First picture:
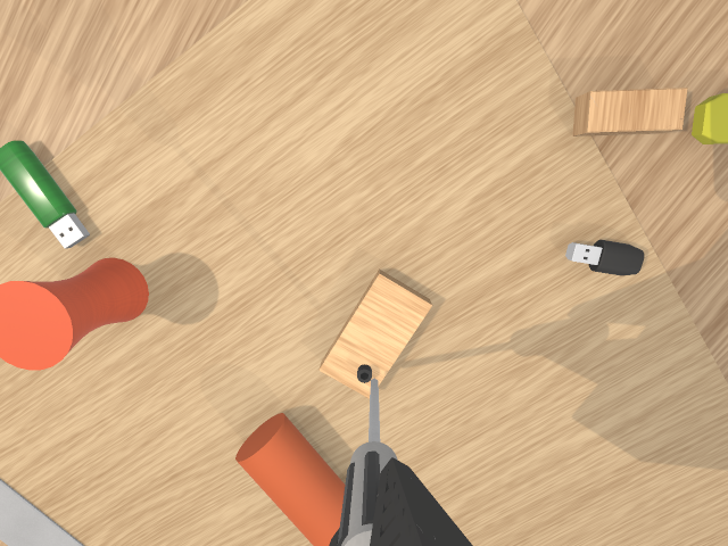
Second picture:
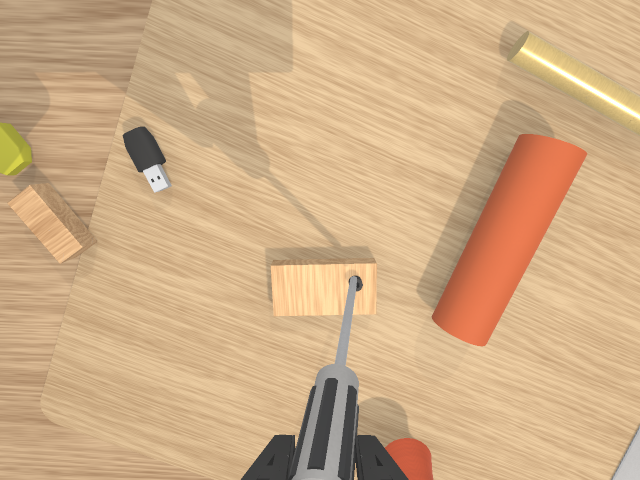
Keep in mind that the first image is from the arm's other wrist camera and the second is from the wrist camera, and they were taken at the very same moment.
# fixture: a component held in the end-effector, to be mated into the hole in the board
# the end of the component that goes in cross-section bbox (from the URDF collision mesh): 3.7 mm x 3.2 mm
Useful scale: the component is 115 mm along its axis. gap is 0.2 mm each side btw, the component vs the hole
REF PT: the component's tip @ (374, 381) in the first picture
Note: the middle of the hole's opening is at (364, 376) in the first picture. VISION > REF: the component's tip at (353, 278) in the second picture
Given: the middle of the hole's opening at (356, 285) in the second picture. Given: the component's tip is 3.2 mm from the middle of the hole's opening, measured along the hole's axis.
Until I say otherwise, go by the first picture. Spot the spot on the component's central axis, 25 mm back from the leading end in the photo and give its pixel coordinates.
(374, 401)

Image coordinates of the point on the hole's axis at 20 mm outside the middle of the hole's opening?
(363, 398)

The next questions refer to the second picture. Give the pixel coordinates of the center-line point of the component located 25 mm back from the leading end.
(350, 302)

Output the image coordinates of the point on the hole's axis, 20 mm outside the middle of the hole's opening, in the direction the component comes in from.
(359, 300)

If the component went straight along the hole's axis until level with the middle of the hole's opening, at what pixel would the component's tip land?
(353, 276)

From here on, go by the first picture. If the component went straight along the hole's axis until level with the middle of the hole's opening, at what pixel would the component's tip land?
(374, 378)

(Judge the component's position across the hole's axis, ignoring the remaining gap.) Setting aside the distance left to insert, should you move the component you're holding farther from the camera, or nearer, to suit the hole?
Nearer

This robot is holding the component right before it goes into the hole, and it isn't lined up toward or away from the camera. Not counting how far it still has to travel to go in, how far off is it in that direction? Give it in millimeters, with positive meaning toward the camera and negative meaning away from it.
-1.1 mm

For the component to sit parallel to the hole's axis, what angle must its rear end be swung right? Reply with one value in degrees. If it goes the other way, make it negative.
0

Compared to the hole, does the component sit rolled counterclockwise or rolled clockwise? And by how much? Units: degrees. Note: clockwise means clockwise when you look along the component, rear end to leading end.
Hard to tell from this view: somewhere between 11 degrees clockwise and 23 degrees counterclockwise. I'd look again from closer, or from another side.

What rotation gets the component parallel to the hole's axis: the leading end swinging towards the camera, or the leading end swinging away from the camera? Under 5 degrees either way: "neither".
Towards

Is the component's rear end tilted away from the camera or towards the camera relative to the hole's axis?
Towards

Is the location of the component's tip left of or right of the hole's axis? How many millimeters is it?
4.7 mm right

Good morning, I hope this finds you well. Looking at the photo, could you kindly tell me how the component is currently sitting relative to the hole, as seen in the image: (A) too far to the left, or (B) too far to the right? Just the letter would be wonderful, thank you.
B
